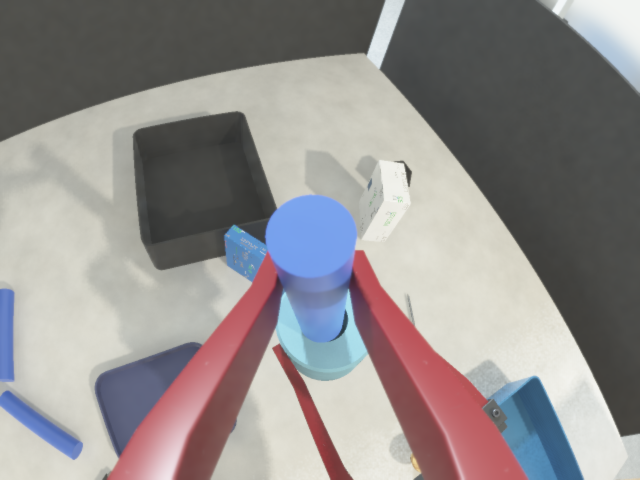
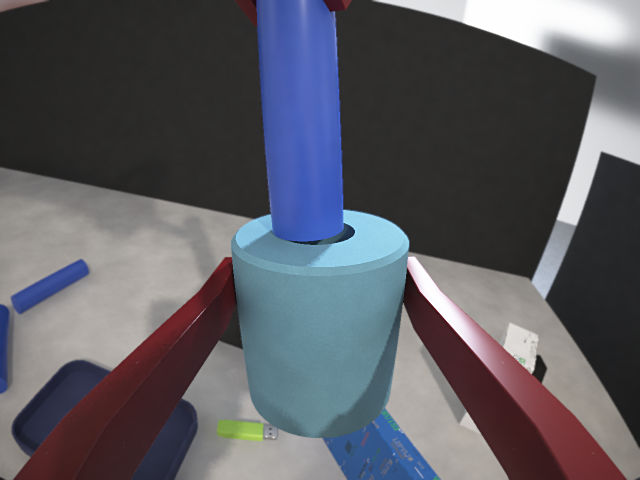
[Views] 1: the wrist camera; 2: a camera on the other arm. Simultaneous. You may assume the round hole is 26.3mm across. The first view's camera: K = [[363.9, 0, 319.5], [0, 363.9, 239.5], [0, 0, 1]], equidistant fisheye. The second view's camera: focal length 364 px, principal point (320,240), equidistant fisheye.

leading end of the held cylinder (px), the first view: (321,321)
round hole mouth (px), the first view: (325,319)
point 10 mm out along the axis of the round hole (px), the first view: (325,314)
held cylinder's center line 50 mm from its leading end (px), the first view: (318,298)
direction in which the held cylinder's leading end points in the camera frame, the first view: [0.03, 0.41, 0.91]
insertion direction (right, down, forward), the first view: [-0.01, 0.44, 0.90]
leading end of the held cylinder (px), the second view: (308,228)
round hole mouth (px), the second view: (316,230)
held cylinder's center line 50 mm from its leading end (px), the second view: (299,77)
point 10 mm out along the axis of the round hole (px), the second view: (316,202)
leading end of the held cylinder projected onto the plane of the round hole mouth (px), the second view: (308,230)
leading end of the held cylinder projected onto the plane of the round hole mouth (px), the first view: (321,322)
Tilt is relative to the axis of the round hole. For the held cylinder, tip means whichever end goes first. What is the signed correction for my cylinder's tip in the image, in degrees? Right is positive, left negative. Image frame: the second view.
-2.8°
